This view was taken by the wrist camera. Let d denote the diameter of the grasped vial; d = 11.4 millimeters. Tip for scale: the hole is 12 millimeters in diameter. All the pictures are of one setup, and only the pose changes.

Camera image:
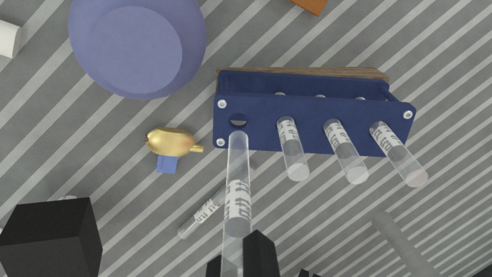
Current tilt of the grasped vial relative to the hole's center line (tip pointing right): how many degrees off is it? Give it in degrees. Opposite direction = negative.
0.0
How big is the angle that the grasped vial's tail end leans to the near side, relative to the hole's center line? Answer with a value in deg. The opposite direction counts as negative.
0.0
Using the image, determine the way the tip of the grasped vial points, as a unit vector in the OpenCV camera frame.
[0.00, -0.49, 0.87]

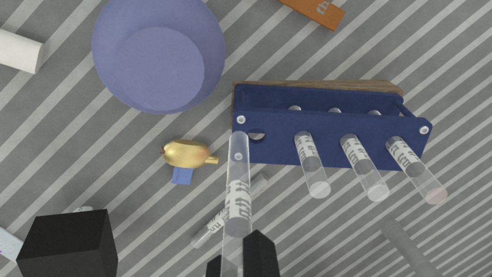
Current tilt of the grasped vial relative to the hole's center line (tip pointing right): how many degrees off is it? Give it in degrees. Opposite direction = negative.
0.0
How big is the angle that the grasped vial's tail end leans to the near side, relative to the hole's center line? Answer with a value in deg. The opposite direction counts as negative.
0.0
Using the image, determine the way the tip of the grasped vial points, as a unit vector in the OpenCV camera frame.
[0.00, -0.49, 0.87]

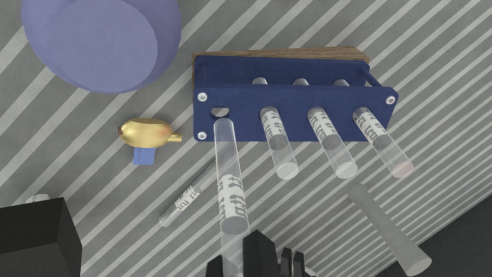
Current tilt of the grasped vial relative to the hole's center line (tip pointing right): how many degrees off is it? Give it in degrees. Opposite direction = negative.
0.0
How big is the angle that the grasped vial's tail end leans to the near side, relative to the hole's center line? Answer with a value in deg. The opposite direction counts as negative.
0.0
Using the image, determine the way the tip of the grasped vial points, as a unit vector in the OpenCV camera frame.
[-0.10, -0.58, 0.81]

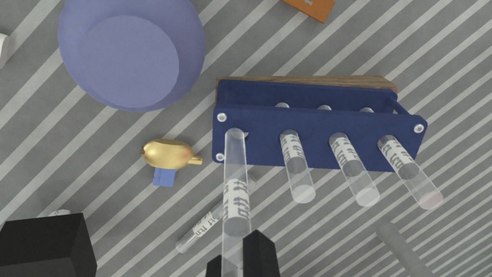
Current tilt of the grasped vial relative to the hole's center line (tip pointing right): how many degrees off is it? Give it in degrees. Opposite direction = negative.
-1.5
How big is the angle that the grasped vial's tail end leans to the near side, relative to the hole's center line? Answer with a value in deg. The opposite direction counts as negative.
-1.2
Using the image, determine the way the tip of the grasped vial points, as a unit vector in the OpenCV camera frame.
[-0.03, -0.51, 0.86]

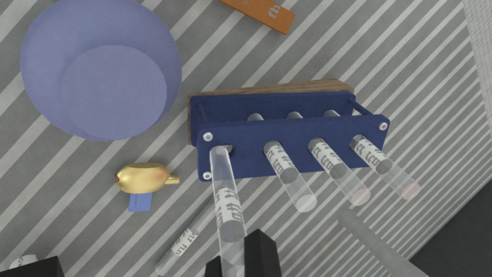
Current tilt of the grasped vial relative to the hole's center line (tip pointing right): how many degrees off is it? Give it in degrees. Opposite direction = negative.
3.8
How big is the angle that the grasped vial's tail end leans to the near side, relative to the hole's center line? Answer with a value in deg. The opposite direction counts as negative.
7.8
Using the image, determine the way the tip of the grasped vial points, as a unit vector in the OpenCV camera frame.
[-0.13, -0.39, 0.91]
